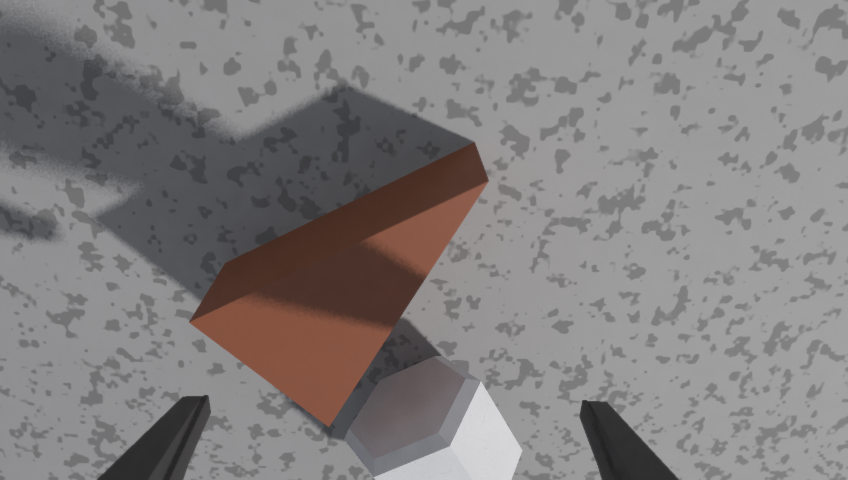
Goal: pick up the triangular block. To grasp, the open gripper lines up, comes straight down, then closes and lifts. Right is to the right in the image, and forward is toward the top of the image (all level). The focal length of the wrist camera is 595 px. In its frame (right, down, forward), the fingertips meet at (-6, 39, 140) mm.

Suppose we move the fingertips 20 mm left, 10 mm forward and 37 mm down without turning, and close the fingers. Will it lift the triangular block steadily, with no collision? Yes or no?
Yes

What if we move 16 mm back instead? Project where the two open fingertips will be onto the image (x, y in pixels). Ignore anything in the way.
(220, 455) and (573, 458)
